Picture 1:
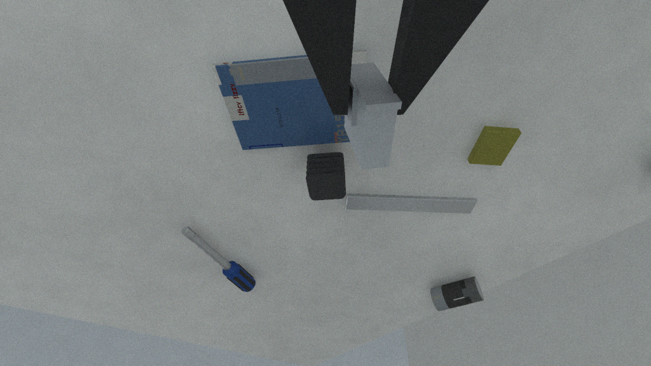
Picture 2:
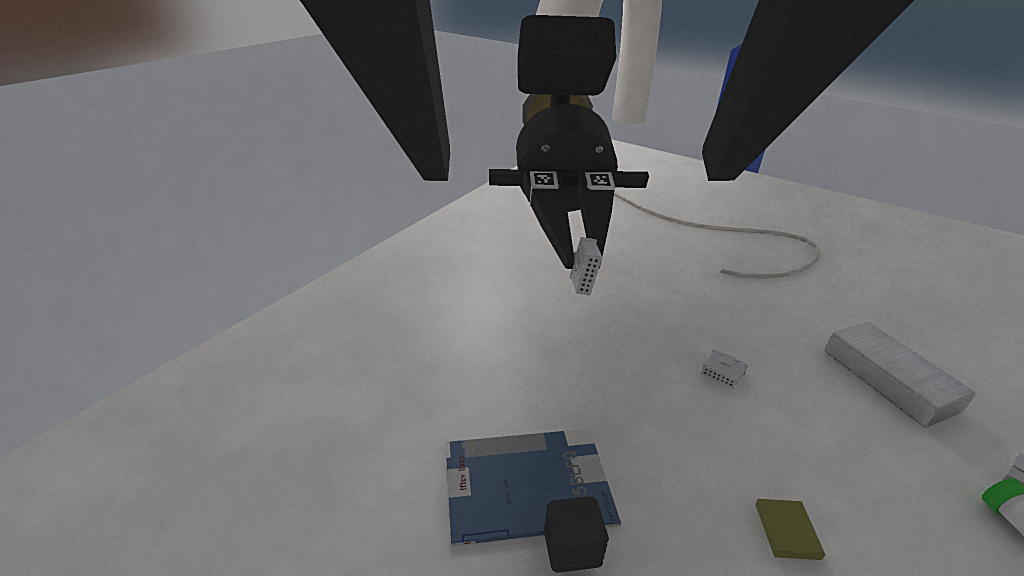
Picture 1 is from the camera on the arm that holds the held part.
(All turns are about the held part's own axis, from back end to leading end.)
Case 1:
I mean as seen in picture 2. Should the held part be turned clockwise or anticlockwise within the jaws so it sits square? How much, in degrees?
anticlockwise, 10 deg
